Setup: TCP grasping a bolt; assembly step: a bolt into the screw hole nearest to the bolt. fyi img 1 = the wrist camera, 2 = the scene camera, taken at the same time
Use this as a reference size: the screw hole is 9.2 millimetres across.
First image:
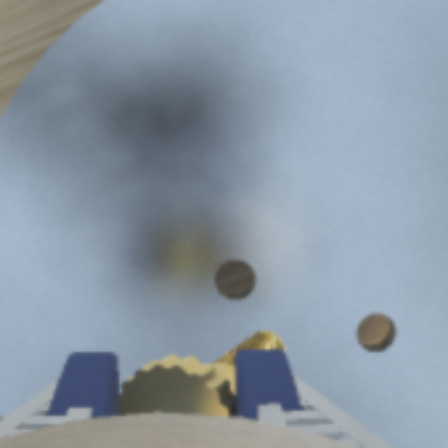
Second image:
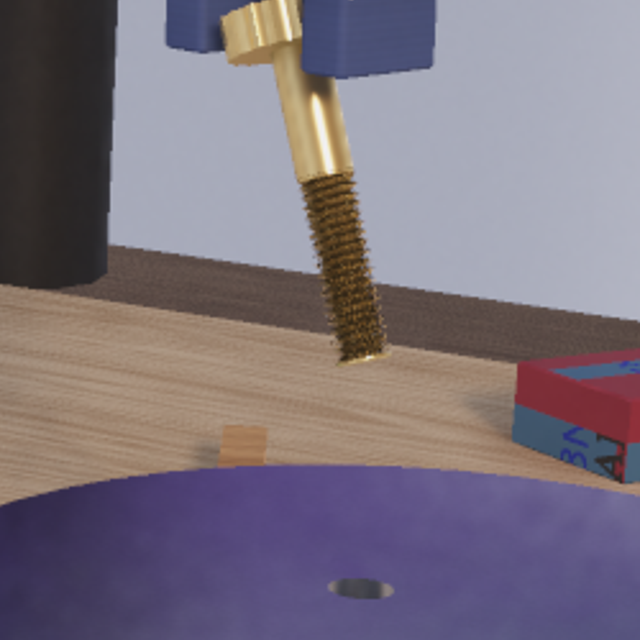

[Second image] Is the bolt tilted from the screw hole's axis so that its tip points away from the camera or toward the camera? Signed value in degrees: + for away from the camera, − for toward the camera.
-14

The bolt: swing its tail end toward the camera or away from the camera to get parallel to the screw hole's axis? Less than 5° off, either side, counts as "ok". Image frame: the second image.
toward

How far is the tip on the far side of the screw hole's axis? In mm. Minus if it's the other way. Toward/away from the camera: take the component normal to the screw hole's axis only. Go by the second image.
-8.5

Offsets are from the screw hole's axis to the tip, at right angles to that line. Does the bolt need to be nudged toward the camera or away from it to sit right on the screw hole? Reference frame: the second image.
Away from it

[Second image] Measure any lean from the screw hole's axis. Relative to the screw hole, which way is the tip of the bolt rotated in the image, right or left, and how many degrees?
Right, 16 degrees

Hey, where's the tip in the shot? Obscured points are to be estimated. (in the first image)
(266, 350)

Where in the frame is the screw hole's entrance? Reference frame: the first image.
(235, 279)

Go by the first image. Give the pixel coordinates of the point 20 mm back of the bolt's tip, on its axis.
(231, 377)

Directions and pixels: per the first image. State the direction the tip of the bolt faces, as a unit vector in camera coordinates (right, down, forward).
[0.36, -0.12, 0.93]

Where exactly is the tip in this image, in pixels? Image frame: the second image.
(364, 362)

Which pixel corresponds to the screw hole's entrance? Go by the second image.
(361, 588)

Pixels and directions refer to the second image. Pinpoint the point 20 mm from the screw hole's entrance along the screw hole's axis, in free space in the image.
(370, 449)

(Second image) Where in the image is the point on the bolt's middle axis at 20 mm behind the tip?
(333, 213)

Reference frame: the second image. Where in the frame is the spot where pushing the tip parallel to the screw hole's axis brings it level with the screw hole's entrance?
(347, 607)

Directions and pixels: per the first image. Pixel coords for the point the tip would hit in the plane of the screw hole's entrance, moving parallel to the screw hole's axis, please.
(255, 312)
